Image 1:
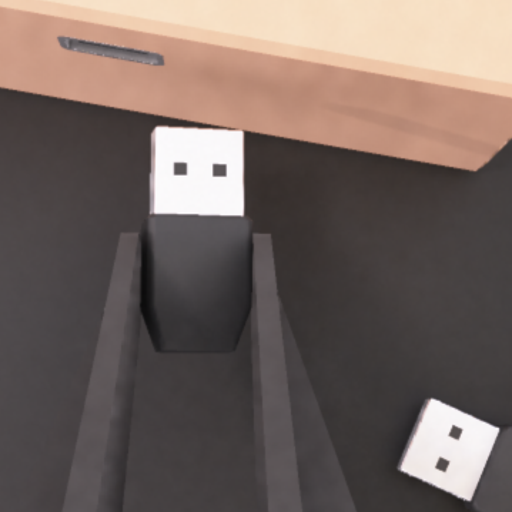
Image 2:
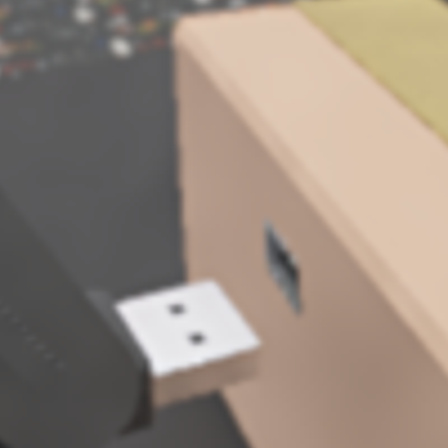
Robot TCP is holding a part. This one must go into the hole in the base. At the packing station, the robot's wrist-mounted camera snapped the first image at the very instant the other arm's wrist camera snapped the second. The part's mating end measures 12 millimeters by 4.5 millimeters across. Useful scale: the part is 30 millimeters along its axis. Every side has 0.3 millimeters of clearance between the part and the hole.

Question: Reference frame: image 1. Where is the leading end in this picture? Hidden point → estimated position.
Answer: (197, 131)
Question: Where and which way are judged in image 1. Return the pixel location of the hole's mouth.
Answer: (111, 51)
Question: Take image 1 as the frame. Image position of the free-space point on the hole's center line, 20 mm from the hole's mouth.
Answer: (82, 192)
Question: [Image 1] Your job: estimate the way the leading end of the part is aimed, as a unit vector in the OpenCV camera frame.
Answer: [0.00, -0.98, 0.19]
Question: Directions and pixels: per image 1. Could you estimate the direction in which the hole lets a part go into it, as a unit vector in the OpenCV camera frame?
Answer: [0.16, -0.96, 0.20]
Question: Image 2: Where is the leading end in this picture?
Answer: (236, 327)
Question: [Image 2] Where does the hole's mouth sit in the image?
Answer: (282, 266)
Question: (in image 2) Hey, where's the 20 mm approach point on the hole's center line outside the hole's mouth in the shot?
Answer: (111, 294)
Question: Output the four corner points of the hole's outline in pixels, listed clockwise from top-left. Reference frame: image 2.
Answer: (266, 224), (297, 268), (299, 310), (267, 264)
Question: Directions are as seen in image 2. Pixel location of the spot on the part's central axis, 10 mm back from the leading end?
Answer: (148, 351)
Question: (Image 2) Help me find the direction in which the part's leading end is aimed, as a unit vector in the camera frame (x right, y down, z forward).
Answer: [0.81, -0.25, 0.53]
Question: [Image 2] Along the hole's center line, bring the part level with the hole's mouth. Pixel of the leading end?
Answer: (318, 313)
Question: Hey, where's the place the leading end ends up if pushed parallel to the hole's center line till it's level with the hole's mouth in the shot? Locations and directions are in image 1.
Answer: (209, 67)
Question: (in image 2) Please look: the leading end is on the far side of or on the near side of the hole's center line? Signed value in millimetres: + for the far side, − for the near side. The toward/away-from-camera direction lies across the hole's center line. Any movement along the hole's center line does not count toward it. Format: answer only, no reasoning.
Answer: -12
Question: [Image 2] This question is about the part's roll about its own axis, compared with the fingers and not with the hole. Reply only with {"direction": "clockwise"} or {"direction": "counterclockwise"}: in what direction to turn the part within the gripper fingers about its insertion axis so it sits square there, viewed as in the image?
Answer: {"direction": "counterclockwise"}
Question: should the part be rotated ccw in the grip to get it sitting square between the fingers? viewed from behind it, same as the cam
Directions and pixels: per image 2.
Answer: yes
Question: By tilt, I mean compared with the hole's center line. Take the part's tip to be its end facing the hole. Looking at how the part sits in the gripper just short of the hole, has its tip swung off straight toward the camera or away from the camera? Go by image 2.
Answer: Its tip has swung 8° away from the camera.
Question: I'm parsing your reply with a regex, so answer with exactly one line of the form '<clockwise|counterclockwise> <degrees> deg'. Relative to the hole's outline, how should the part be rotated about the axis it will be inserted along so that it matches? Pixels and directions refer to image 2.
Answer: counterclockwise 11 deg
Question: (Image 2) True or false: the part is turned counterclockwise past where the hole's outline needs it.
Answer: False
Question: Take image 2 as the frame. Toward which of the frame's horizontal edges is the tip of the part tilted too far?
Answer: Toward the top edge
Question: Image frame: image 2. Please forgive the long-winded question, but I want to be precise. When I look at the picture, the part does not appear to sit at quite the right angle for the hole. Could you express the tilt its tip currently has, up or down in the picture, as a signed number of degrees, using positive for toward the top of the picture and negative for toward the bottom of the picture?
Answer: +5°
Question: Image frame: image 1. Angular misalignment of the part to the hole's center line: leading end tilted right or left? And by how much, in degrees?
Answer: 10° left
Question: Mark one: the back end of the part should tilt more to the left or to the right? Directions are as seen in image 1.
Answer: left
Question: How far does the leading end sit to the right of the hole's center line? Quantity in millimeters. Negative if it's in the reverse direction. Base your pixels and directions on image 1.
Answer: +14
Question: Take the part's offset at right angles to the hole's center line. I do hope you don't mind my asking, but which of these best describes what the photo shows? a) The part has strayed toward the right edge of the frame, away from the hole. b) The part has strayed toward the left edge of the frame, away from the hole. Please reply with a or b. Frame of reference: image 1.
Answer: a
